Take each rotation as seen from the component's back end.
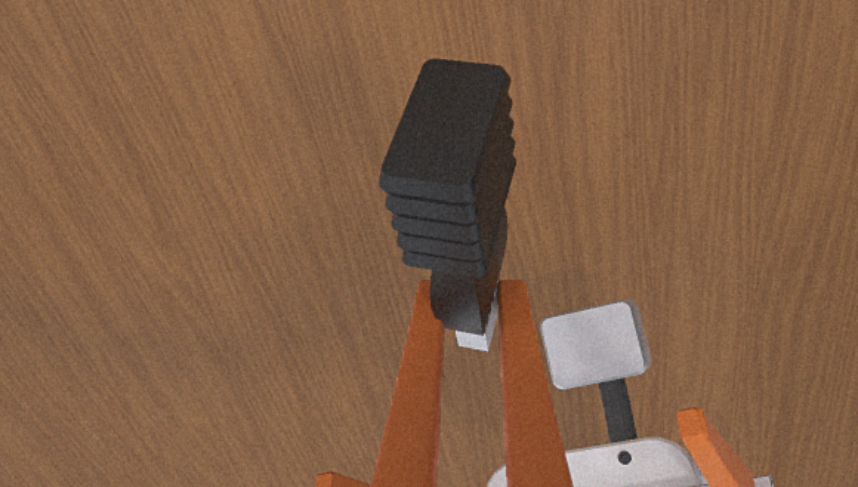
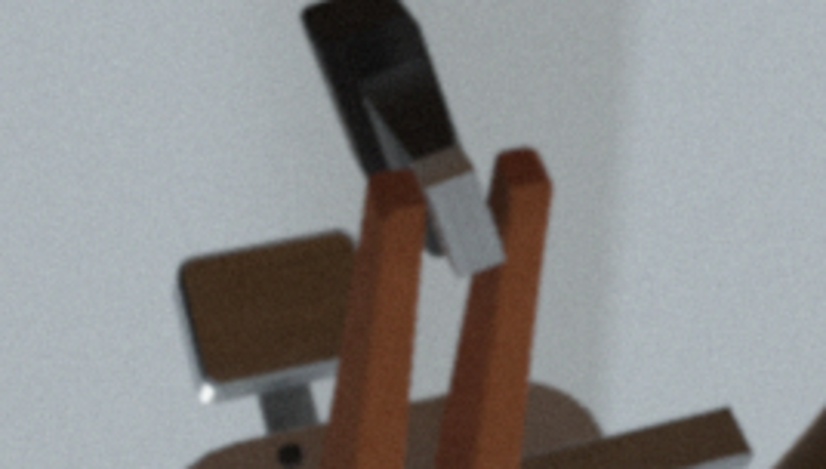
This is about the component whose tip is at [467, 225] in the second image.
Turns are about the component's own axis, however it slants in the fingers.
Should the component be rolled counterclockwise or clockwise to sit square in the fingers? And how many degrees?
14° counterclockwise
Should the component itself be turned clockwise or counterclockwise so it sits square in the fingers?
Counterclockwise
